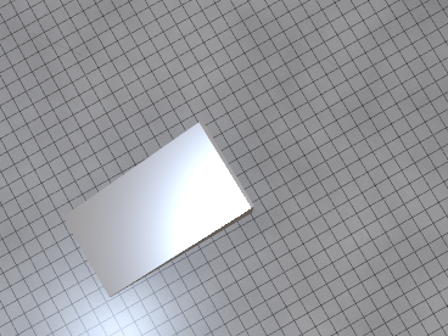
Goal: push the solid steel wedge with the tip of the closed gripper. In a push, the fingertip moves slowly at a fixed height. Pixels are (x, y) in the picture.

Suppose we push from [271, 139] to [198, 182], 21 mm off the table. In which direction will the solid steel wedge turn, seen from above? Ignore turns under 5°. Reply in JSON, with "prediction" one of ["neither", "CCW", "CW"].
{"prediction": "neither"}
